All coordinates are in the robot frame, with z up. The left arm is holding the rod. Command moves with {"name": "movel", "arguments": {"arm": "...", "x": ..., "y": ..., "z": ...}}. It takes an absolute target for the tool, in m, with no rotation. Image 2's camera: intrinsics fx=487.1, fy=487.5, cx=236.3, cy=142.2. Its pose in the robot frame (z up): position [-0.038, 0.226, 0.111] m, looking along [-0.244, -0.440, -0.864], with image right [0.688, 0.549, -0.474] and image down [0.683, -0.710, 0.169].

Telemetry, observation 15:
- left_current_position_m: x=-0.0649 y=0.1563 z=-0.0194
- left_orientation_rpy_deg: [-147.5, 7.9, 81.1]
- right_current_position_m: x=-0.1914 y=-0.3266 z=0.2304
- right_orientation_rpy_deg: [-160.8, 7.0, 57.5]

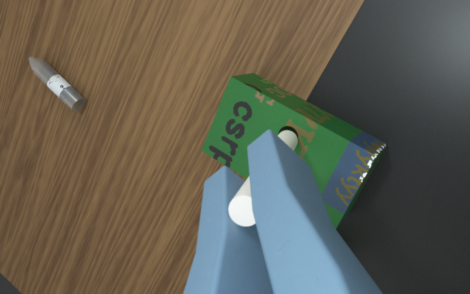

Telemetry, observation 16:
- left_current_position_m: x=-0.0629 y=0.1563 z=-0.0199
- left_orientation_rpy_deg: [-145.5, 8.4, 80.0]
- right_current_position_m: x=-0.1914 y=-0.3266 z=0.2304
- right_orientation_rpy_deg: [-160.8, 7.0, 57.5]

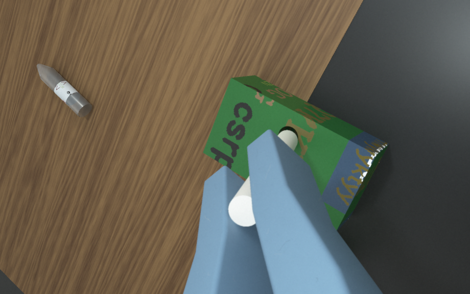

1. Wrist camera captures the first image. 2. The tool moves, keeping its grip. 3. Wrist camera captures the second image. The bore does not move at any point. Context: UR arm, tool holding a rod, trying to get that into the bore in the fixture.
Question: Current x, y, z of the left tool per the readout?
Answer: x=-0.0629 y=0.1563 z=-0.0199
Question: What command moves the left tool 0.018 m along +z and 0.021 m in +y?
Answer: {"name": "movel", "arguments": {"arm": "left", "x": -0.0629, "y": 0.1773, "z": -0.0019}}
